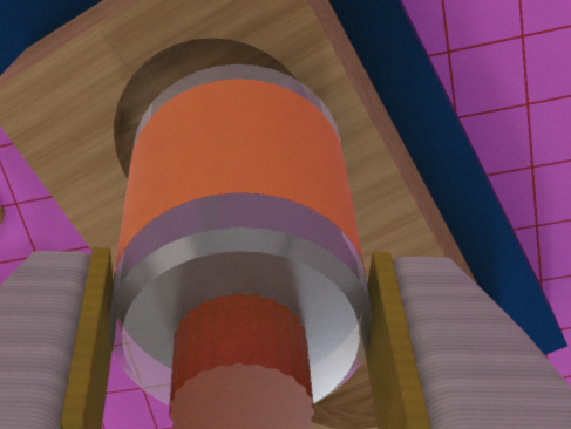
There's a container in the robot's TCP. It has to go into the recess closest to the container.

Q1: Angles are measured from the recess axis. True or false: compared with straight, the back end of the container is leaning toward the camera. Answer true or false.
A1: false

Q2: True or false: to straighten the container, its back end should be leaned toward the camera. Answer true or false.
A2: true

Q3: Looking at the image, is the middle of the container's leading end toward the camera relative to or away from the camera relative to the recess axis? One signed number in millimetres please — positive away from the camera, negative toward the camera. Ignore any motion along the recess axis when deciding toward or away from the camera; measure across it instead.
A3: -1.0

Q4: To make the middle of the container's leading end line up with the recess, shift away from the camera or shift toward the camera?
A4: Away

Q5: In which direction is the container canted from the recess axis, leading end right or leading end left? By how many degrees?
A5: Left, 6.5 degrees

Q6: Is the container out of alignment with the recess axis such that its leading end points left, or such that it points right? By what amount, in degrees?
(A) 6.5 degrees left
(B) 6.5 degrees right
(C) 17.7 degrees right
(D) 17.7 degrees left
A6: A

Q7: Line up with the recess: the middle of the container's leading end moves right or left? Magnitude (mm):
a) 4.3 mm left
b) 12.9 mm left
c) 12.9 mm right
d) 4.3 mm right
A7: a
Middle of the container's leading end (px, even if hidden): (236, 153)
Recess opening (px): (214, 139)
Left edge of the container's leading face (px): (146, 139)
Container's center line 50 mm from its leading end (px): (240, 366)
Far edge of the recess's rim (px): (195, 227)
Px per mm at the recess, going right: 5.7
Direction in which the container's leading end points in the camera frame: [0.02, -0.65, 0.76]
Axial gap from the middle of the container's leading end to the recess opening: 6.1 mm
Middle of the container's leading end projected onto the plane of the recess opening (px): (239, 139)
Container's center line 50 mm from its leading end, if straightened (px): (206, 313)
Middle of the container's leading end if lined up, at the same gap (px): (210, 153)
